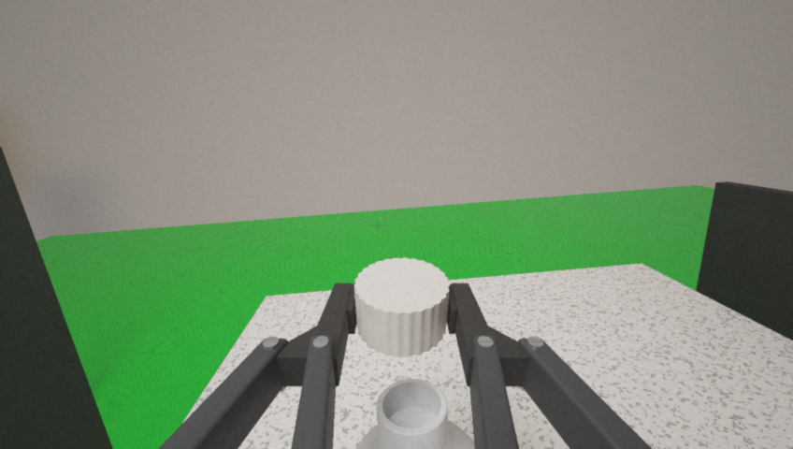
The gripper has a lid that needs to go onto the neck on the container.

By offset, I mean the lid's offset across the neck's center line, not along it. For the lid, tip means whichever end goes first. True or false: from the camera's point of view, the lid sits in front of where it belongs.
False
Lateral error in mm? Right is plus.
-1.7 mm
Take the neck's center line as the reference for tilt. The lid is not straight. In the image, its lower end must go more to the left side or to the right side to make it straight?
right
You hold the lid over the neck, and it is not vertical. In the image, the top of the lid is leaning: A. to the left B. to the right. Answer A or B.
B
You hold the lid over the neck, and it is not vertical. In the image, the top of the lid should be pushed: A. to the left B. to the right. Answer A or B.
A
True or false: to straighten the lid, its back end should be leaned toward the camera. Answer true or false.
false
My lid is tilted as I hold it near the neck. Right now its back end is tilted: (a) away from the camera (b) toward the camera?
b
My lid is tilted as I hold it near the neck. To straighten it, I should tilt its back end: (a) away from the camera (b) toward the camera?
a
